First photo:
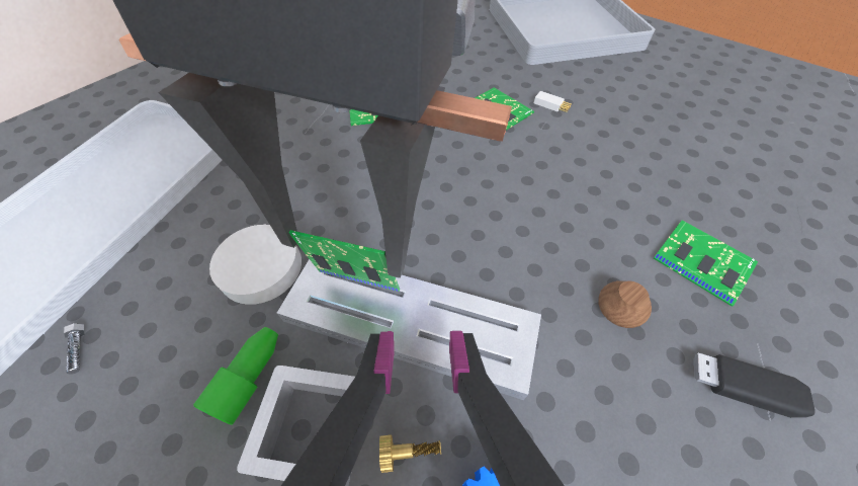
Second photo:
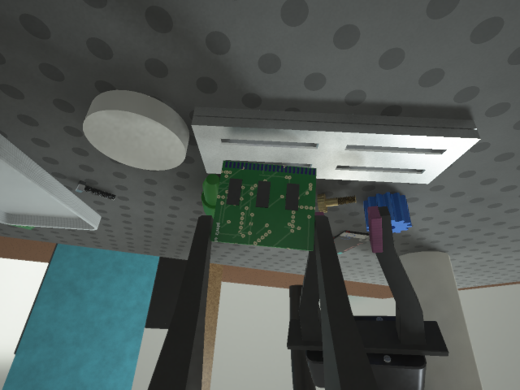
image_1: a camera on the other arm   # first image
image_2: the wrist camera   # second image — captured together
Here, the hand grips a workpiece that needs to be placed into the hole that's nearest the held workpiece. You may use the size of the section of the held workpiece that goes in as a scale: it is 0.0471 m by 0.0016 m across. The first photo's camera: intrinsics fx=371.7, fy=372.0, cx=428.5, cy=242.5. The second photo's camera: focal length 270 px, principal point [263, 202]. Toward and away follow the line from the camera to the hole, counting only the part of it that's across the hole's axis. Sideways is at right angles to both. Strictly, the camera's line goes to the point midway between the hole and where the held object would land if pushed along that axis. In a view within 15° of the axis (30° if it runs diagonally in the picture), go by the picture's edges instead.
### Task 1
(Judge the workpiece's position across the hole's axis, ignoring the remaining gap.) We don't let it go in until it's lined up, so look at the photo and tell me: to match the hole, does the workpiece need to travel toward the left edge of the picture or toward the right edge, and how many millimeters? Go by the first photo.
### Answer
Toward the right edge, 2.0 mm
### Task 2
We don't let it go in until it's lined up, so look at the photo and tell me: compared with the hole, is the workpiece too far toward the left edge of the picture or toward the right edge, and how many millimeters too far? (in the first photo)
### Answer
Toward the left edge, 2.0 mm
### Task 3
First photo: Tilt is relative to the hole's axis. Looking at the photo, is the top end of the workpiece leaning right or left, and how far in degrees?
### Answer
Left, 6°
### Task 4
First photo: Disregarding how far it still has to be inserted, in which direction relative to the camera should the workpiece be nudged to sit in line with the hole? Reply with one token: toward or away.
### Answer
away
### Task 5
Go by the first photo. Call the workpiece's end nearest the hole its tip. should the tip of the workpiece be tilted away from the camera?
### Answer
no
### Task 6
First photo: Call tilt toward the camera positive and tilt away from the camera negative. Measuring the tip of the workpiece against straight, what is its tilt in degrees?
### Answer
-3°
